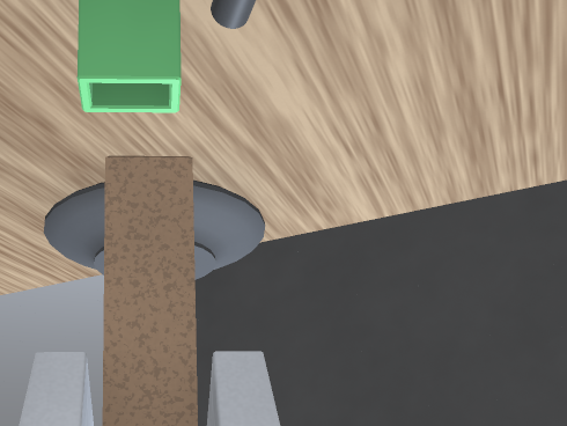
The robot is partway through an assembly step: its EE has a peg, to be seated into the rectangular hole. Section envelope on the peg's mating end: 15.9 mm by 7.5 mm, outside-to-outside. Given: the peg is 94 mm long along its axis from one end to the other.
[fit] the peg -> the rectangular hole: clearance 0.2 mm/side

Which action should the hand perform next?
Shift the peg 3.7 mm left and 9.5 mm away from the camera. Then slide it straight in.
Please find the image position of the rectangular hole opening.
(130,96)
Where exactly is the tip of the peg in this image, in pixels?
(149,164)
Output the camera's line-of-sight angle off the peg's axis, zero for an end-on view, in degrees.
61 degrees
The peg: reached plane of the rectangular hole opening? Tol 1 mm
No
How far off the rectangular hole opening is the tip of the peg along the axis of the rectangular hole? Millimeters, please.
20.6 mm
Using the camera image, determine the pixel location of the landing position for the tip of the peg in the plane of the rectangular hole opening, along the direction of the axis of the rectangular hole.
(148,67)
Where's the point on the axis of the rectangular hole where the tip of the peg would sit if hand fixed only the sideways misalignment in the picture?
(129,188)
